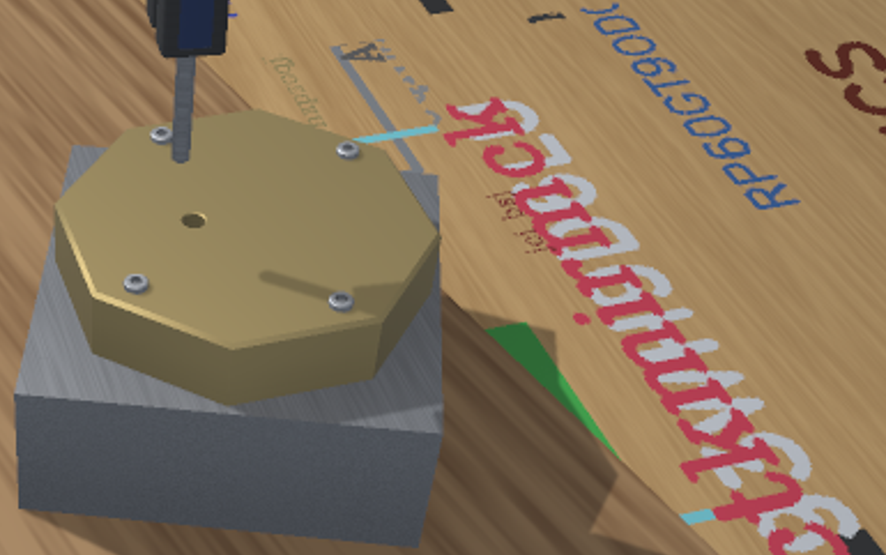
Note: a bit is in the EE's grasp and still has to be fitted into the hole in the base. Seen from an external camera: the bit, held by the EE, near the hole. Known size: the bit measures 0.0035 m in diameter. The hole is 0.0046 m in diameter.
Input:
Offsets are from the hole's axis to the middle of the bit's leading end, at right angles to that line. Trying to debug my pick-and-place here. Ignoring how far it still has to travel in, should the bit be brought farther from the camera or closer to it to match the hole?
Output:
Farther
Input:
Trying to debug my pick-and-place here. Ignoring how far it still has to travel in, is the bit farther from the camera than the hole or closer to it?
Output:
Closer
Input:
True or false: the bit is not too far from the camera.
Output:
True
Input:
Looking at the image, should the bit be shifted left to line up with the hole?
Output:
No
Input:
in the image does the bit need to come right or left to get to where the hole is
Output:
right
